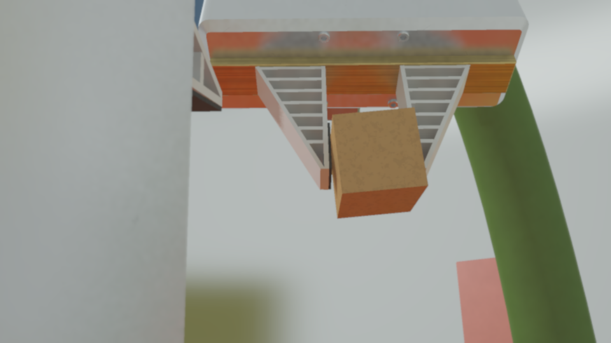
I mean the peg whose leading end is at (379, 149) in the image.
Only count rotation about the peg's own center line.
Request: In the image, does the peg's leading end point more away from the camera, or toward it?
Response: Toward

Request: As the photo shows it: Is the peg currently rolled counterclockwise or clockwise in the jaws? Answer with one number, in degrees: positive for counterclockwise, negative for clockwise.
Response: 5

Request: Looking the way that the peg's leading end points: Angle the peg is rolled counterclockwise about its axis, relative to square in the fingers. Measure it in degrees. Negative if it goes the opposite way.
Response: -5
